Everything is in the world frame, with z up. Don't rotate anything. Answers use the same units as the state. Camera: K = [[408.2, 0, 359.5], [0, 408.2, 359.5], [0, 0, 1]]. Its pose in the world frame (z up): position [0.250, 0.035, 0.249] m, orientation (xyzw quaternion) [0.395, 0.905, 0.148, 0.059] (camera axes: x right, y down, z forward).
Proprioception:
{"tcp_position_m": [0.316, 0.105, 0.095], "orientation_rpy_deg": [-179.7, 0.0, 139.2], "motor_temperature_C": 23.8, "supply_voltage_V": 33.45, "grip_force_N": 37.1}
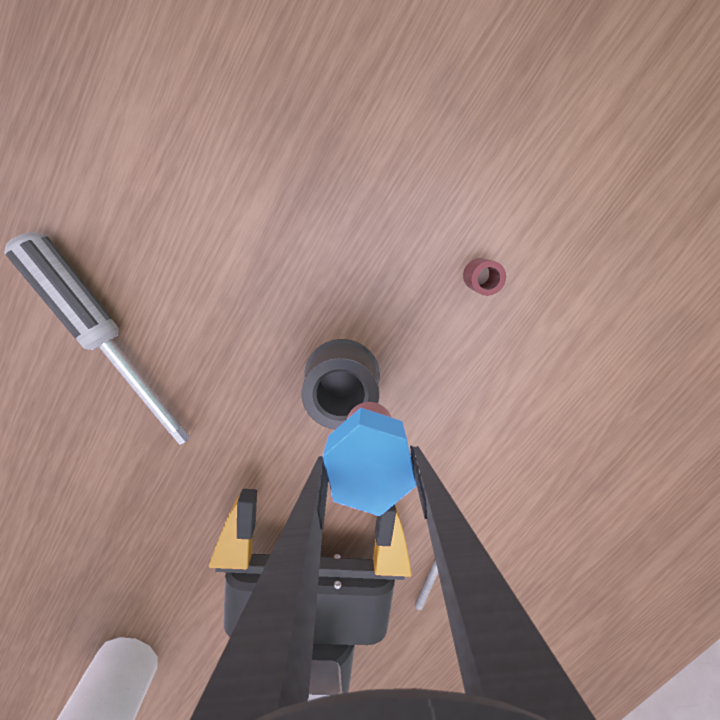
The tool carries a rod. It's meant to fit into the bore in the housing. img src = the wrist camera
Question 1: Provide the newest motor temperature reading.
23.8 C
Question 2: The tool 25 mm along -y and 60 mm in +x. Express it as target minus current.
[0.060, -0.025, 0.000]
